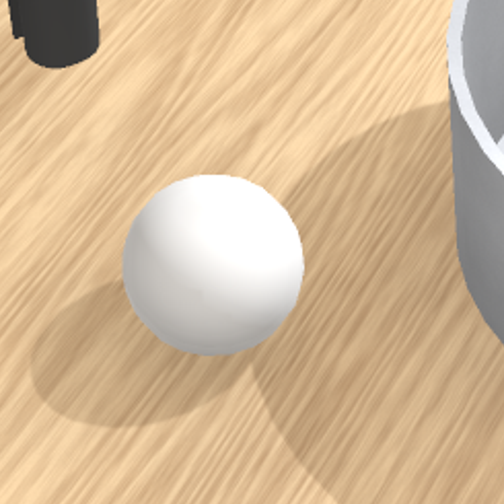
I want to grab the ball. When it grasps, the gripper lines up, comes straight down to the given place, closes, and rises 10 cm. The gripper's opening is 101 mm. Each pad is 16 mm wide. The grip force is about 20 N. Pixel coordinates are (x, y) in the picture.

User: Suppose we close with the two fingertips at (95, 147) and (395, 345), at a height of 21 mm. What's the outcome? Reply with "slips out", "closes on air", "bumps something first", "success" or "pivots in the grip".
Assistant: success
